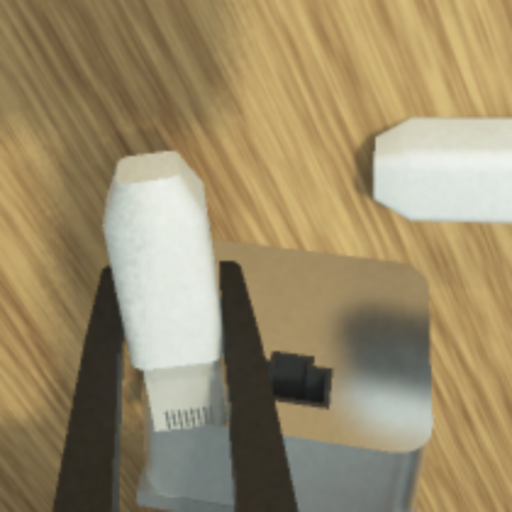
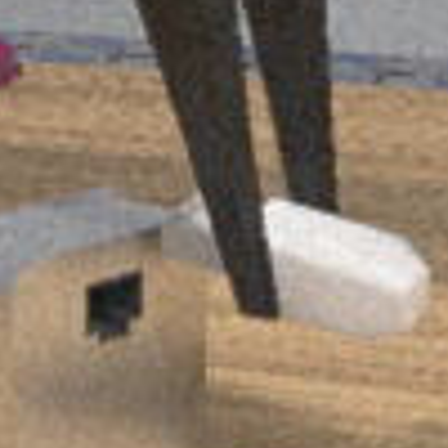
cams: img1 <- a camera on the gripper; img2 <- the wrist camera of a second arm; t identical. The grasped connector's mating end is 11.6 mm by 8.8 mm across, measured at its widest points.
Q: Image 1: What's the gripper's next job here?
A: Swing the grasped connector's tail end 8 degrees right and 8 degrees towards the camera, pivoting on its leading end. Roll it 12 degrees clockwise, as seen from its tail end. Move the grasped connector 15.9 mm right and 9.4 mm away from the camera. Then guide it straight in.
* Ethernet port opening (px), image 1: (289, 382)
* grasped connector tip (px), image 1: (191, 414)
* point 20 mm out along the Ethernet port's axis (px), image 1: (296, 294)
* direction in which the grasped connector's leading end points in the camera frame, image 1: [0.15, 0.89, 0.44]
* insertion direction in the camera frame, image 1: [0.02, 0.82, 0.58]
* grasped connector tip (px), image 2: (179, 223)
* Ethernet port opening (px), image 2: (114, 301)
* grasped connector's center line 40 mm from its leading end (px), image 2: (387, 291)
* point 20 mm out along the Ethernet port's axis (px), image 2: (205, 329)
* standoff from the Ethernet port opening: 1.4 mm
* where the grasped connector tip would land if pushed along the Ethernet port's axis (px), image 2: (173, 221)
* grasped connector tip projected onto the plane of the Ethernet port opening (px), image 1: (191, 420)
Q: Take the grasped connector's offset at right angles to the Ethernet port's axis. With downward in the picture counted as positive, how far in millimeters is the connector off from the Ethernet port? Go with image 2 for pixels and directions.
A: -15.8 mm
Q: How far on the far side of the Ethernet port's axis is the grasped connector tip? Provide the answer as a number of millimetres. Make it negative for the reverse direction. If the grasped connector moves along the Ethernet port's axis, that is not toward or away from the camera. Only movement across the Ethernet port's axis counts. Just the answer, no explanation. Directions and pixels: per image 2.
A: 9.6
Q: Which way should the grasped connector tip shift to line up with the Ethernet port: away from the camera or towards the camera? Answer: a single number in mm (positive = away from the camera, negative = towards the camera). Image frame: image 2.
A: -9.6
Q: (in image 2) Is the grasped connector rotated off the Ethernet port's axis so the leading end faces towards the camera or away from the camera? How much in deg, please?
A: towards, 11 degrees
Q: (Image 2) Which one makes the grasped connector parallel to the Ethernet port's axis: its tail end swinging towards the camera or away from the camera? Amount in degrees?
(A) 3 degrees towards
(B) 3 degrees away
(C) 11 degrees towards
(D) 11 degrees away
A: C
